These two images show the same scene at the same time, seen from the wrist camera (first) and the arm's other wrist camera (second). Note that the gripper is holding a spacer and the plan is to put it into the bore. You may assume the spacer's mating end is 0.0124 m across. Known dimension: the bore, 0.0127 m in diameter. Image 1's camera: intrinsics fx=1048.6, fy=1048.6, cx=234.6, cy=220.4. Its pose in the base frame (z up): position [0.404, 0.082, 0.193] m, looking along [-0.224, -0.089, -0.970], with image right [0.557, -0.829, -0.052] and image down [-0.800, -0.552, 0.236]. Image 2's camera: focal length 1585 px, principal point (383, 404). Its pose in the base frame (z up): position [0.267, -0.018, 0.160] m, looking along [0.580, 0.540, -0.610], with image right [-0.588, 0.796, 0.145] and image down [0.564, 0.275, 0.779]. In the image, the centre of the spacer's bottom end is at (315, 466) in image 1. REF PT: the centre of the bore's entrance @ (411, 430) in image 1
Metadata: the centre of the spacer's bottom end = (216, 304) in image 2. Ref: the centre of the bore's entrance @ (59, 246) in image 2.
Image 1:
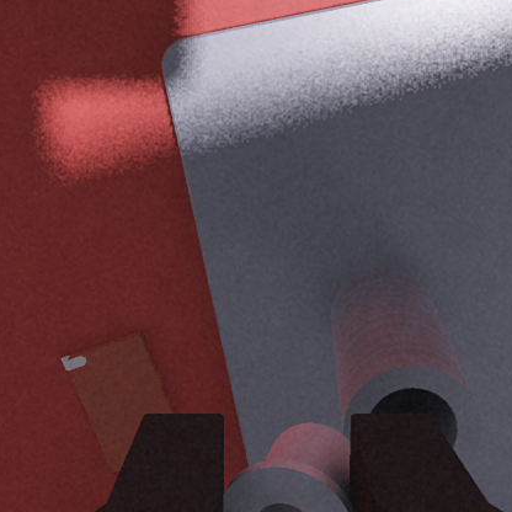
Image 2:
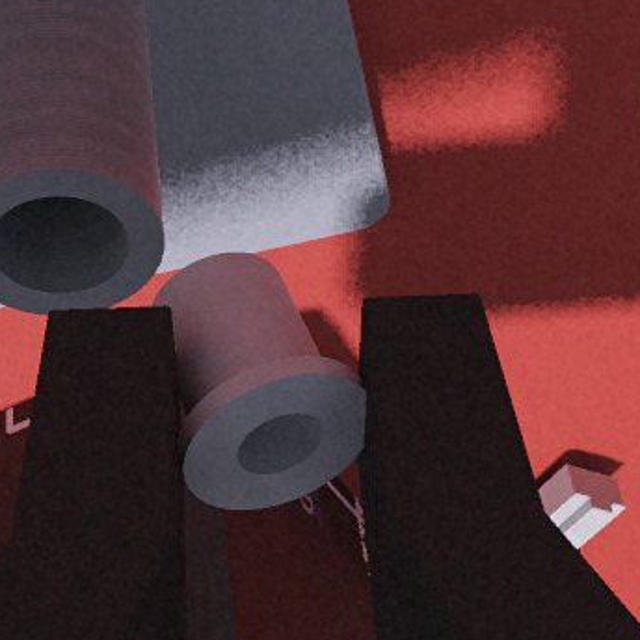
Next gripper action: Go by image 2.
Swing the spacer's tail end 13.5 degrees left, pivoting on its leading end. Move the spacer 13.7 mm left and 1.4 mm away from the camera. Then slide it straight in.
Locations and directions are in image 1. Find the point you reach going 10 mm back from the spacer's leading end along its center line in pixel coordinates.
(298, 503)
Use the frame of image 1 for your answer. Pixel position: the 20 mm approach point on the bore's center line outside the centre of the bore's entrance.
(430, 500)
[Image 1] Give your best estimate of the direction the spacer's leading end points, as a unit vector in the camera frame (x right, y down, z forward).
[0.28, -0.24, 0.93]
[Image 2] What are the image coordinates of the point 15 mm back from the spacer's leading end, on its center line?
(273, 428)
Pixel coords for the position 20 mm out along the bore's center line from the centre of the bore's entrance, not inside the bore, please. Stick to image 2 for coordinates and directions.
(64, 416)
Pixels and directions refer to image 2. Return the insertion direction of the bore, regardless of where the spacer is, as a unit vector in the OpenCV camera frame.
[-0.15, -0.78, 0.61]
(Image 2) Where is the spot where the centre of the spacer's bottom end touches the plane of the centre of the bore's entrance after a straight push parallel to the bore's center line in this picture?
(208, 227)
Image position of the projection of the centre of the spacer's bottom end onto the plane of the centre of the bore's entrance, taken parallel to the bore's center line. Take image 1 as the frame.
(313, 434)
